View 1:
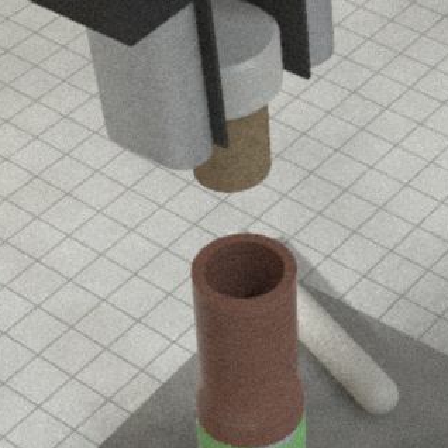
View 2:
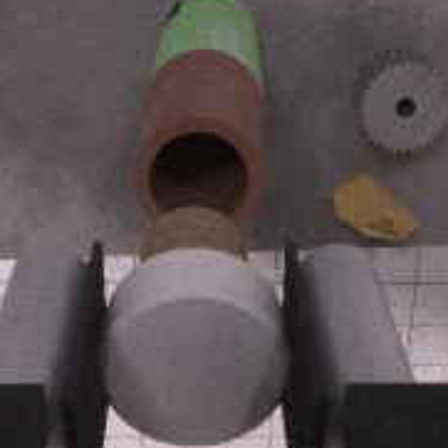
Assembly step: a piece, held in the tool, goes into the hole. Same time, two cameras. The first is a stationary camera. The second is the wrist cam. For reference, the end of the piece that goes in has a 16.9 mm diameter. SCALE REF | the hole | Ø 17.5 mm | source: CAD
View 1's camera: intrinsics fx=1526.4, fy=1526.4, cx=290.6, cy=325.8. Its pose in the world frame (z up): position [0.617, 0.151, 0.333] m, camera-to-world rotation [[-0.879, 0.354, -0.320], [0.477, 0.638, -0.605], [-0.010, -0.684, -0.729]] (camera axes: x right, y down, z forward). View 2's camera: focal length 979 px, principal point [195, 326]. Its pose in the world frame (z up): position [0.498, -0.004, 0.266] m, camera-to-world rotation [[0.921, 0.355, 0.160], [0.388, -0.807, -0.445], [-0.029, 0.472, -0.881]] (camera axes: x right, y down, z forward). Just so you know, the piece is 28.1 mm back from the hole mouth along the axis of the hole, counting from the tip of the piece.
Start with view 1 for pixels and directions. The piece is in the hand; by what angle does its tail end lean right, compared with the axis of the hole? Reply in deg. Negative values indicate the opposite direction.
-3
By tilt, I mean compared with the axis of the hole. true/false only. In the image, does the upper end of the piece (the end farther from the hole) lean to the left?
true
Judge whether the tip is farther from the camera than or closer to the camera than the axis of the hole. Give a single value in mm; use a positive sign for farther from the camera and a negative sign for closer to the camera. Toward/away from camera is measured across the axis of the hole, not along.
1.2
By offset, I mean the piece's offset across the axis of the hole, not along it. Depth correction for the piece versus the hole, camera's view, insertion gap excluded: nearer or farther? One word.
nearer
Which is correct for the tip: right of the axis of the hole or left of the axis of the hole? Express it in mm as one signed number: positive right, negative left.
-1.4
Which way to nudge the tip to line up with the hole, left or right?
Right
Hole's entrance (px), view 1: [243, 269]
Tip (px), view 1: [232, 166]
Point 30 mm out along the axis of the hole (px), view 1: [239, 162]
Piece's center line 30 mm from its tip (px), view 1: [217, 44]
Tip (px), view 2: [194, 255]
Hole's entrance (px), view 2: [198, 180]
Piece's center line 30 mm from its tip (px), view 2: [194, 364]
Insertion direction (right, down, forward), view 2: [0.03, -0.47, 0.88]
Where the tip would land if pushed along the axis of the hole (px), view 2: [198, 190]
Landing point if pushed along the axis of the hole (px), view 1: [237, 266]
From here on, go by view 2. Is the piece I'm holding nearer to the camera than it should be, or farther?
It's farther than it should be.
